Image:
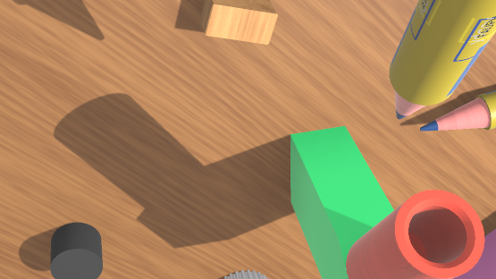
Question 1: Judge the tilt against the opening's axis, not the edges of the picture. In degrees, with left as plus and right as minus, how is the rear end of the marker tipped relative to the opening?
+5°

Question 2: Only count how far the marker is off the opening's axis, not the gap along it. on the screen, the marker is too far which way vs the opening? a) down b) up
b

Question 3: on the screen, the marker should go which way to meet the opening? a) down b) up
a

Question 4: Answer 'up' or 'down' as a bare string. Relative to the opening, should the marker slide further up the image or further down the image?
down

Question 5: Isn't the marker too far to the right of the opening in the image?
No

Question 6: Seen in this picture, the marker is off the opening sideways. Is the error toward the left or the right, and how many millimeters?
Toward the left, 13.7 mm
